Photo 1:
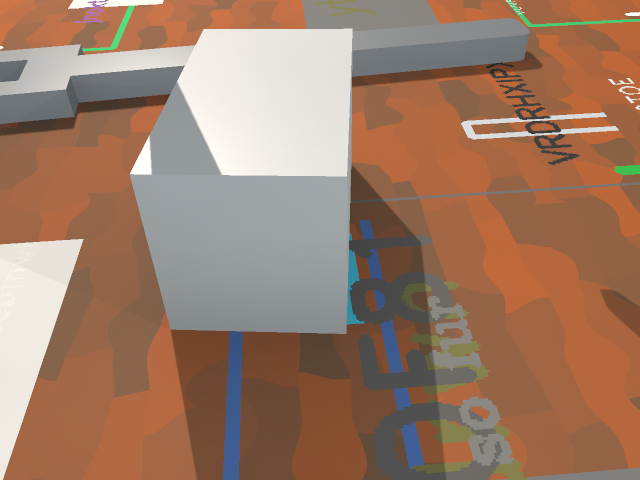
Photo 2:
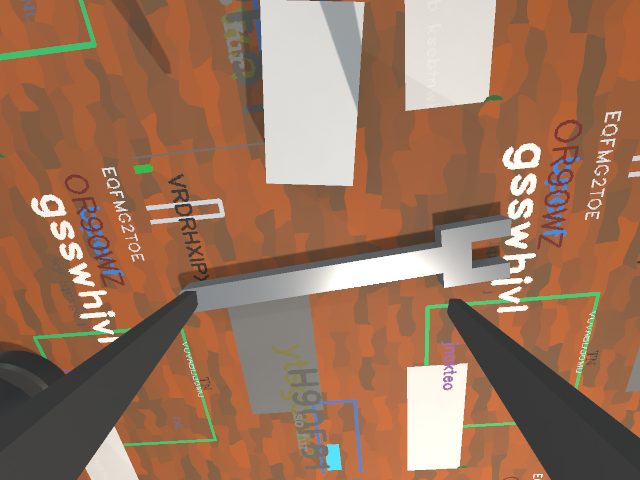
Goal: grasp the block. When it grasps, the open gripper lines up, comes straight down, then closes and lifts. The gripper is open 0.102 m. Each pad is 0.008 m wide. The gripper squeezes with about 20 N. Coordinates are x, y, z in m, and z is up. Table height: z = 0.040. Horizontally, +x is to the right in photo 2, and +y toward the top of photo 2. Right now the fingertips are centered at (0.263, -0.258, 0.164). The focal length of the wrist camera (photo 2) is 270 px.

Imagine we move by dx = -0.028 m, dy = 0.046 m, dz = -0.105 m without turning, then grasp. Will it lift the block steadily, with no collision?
Yes.
